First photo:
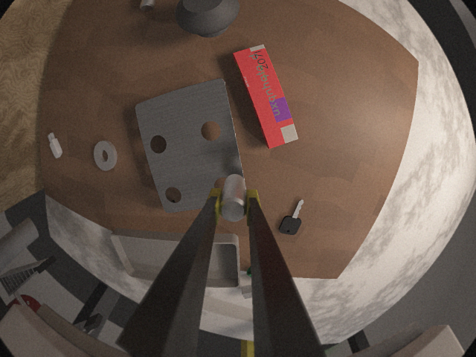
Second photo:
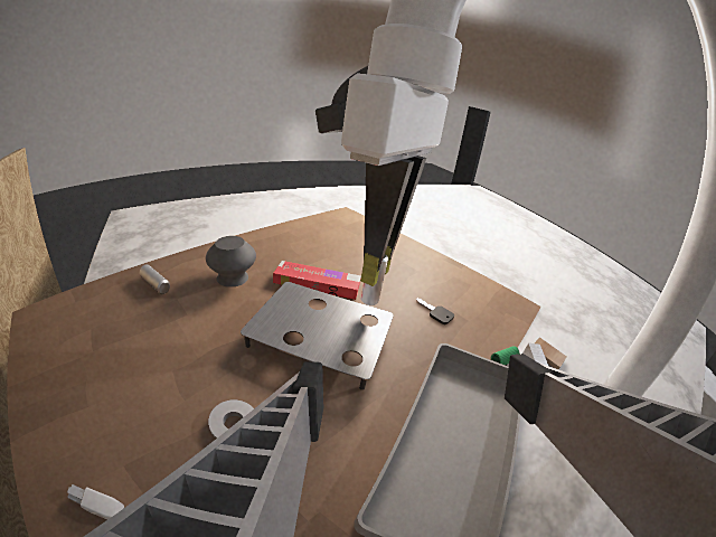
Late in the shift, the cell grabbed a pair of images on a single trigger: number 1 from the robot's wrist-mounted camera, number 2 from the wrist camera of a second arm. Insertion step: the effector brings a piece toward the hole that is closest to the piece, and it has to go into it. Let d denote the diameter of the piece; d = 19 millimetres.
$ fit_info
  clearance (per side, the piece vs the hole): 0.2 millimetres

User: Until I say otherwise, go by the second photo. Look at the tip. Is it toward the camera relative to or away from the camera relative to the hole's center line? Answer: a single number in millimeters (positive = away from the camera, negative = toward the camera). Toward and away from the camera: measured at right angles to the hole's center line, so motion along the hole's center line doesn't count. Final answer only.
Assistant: 15
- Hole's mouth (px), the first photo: (223,186)
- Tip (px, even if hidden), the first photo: (234,182)
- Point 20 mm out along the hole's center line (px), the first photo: (221,193)
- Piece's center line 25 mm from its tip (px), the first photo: (234,193)
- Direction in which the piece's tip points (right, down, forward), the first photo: [0.01, -0.32, 0.95]
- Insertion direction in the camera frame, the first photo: [0.01, -0.32, 0.95]
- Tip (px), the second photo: (369,301)
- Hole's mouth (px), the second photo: (369,320)
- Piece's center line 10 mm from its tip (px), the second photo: (371,293)
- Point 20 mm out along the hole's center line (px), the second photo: (372,304)
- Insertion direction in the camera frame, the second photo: [-0.14, 0.85, 0.51]
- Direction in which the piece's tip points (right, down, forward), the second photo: [-0.14, 0.85, 0.51]
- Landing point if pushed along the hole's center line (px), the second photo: (367,310)
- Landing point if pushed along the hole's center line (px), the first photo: (235,178)
